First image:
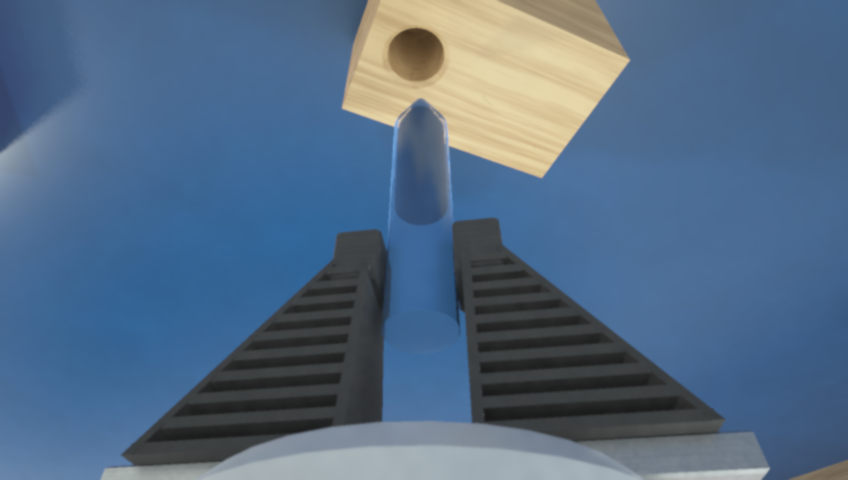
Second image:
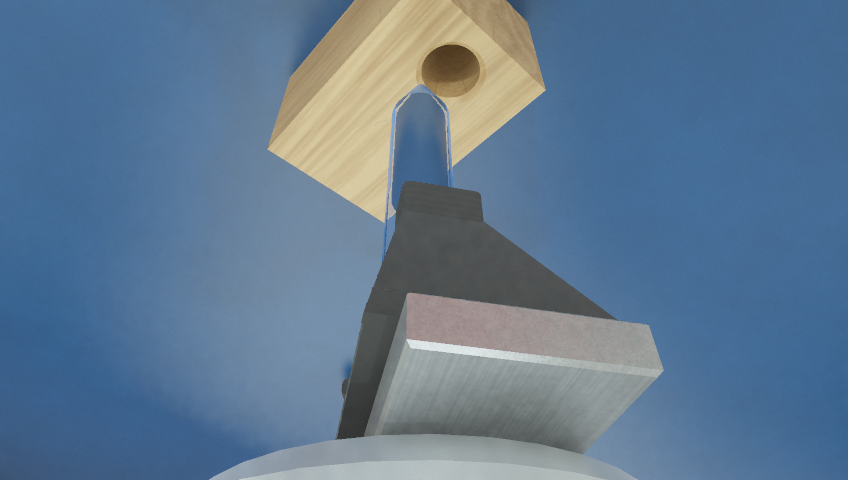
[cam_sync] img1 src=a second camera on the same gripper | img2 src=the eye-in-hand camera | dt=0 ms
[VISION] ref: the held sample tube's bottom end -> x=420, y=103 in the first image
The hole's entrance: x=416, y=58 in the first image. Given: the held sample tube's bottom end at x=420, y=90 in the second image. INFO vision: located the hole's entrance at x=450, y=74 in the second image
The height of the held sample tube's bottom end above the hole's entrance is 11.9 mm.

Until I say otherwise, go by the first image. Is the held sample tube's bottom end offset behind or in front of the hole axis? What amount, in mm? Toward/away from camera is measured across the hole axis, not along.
behind, 9.4 mm
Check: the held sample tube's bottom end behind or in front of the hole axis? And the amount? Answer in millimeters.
behind, 9.4 mm
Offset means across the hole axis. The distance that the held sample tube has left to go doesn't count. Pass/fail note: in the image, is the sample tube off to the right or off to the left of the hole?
Off to the right
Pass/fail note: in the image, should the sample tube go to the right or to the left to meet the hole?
To the left
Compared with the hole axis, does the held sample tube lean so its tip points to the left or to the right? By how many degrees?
0 degrees
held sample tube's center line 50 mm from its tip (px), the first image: x=421, y=209
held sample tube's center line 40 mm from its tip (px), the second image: x=420, y=176
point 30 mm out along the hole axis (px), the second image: x=454, y=130
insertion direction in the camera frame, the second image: [0.00, -0.72, 0.69]
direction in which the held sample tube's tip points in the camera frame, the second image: [0.00, -0.72, 0.70]
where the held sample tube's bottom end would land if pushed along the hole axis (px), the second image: x=421, y=69
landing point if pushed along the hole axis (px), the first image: x=420, y=84
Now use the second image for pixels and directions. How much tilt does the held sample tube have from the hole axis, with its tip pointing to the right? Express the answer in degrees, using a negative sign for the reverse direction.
0
